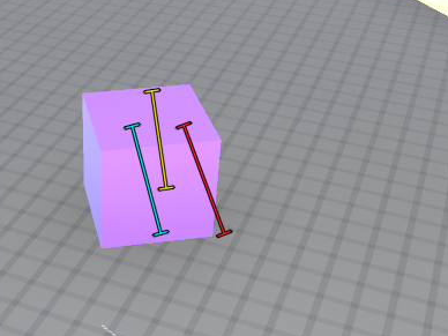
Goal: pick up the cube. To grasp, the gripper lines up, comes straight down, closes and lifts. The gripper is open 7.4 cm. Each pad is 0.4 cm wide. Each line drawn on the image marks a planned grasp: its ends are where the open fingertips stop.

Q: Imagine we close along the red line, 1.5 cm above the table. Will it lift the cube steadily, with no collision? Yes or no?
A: Yes
